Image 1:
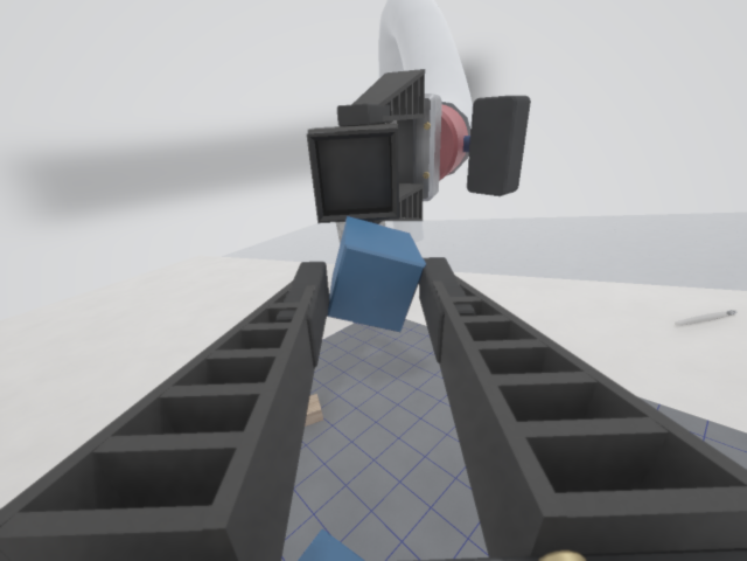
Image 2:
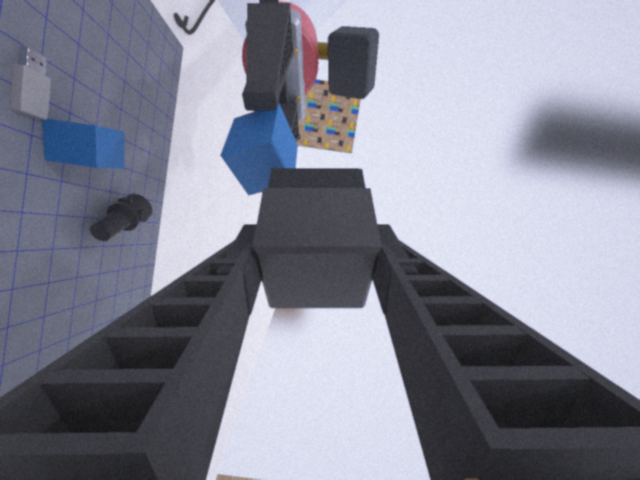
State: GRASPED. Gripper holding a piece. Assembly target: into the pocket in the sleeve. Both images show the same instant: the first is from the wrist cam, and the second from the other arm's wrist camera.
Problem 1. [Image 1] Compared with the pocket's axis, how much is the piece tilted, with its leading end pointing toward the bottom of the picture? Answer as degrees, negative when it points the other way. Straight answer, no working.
1
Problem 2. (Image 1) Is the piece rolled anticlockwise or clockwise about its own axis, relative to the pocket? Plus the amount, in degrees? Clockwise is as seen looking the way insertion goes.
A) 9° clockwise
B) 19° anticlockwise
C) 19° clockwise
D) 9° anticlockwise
C
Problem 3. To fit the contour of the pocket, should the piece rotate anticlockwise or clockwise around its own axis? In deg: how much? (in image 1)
19° anticlockwise
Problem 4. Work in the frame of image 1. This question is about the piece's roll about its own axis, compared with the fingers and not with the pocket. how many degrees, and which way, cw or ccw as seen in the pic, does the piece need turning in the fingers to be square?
18° ccw
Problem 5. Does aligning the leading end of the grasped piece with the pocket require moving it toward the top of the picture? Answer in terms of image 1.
Yes
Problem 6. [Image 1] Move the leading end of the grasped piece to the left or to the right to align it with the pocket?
Left
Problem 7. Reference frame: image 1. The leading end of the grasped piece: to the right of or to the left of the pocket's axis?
Right
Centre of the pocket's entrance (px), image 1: (355, 178)
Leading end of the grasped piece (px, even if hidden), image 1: (370, 253)
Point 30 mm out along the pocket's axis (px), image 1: (354, 192)
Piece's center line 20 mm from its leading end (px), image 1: (372, 271)
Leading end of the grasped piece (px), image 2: (258, 171)
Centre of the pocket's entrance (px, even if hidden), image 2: (316, 202)
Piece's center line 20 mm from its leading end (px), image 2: (263, 148)
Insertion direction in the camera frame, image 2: [0.01, 0.77, -0.64]
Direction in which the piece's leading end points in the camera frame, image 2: [0.00, 0.78, -0.63]
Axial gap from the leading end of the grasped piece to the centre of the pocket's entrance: 18 mm
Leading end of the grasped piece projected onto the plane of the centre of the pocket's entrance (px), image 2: (253, 195)
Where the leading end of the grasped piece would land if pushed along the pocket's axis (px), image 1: (369, 240)
